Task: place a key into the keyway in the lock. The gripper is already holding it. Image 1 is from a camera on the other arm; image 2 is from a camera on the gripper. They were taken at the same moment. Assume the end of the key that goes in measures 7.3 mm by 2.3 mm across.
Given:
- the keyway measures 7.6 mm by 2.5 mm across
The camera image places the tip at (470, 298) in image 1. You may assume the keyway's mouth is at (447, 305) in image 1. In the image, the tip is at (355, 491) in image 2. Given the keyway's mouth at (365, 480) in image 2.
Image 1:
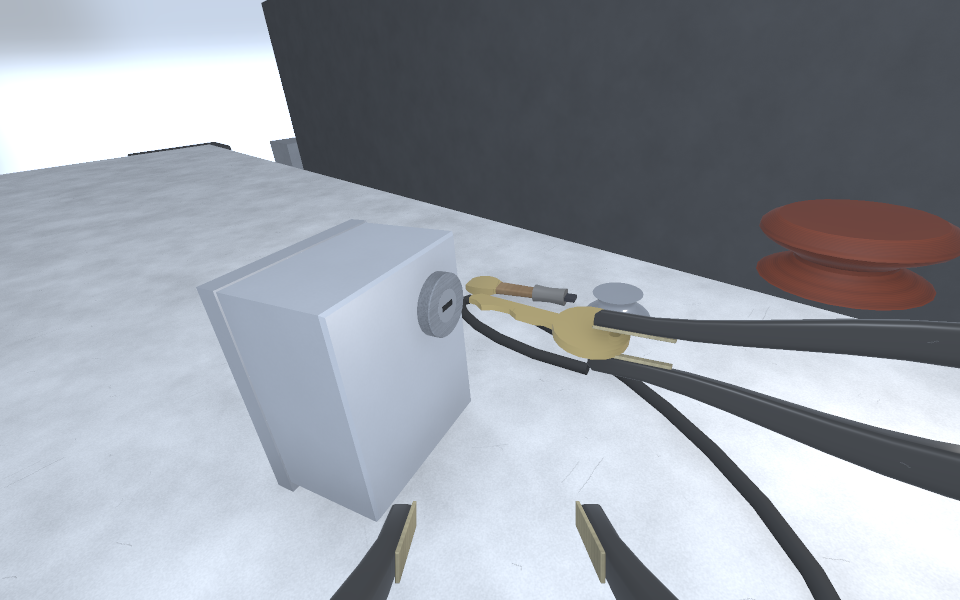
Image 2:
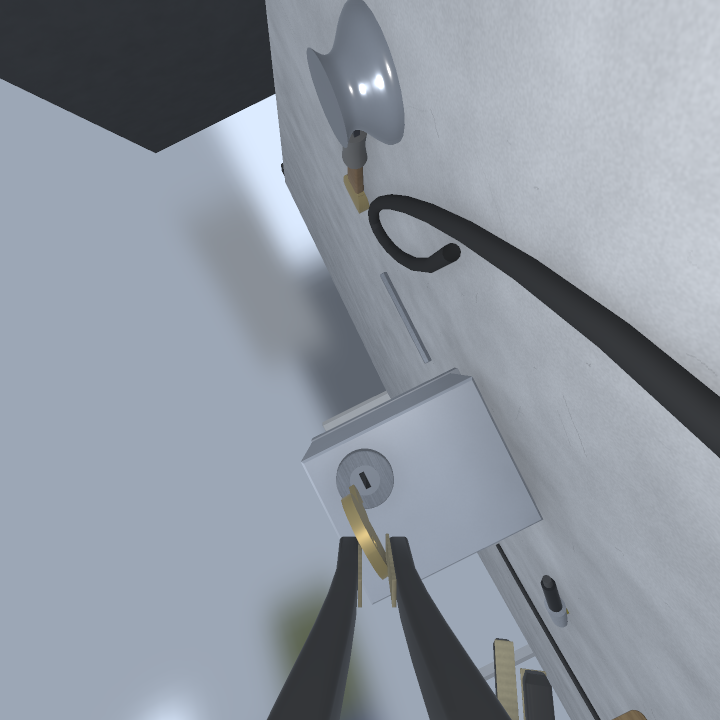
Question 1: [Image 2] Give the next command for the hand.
Swing the key's back end 5° to the left and 3° further from the camera, pivoting on its tip. Roll it 3° clockwise, as seen from its back end. Move the key 4.2 mm to the right and 1.5 mm nearer to the camera. Then slide it straight in.

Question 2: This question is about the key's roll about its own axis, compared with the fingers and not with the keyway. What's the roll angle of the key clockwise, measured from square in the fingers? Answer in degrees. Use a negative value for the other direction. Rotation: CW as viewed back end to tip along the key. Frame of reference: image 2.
-30

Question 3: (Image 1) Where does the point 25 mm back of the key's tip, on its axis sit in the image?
(532, 315)

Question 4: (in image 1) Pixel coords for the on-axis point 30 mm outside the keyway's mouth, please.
(518, 318)

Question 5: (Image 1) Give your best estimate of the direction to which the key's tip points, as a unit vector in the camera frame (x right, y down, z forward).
[-0.89, -0.24, 0.38]

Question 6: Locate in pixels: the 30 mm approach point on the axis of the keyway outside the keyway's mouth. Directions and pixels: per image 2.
(366, 505)

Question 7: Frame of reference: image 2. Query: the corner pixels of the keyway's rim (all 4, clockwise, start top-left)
(358, 473), (363, 471), (371, 486), (366, 489)

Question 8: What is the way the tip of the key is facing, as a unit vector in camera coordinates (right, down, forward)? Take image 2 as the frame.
[-0.09, 0.04, 1.00]

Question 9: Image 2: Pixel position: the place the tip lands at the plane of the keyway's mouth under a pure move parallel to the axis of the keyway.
(355, 483)

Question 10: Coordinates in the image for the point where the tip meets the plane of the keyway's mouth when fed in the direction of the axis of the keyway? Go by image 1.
(446, 294)
